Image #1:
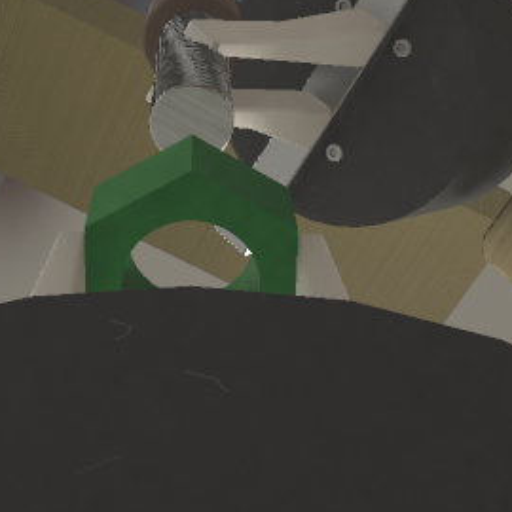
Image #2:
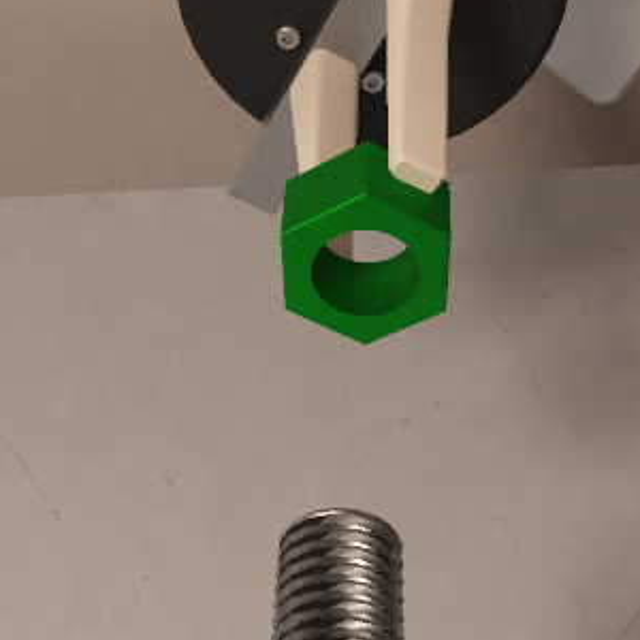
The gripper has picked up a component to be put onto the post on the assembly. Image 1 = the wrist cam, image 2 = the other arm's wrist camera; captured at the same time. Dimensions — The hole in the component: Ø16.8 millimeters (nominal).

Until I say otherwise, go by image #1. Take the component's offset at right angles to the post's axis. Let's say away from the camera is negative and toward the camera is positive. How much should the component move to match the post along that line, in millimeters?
-3 mm

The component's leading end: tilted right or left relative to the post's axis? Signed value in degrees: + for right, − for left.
0

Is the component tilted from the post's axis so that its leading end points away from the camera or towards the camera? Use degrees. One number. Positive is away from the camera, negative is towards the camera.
1

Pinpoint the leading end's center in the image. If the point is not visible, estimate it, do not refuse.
(191, 238)

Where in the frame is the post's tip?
(191, 124)

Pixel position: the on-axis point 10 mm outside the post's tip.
(191, 143)

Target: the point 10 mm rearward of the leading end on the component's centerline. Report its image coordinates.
(190, 271)

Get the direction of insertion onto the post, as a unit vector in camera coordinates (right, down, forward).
[0.00, -0.27, 0.96]

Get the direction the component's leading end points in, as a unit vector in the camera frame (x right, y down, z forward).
[0.00, -0.26, 0.97]

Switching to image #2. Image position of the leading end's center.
(365, 274)

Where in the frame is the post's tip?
(340, 544)

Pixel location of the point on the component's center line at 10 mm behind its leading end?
(366, 234)

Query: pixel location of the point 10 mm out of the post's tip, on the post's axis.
(342, 484)

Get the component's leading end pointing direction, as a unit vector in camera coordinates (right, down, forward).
[-0.04, 0.76, -0.64]

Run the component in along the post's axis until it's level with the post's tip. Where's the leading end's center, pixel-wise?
(361, 550)

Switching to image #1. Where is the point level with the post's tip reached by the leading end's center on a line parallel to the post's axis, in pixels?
(193, 109)
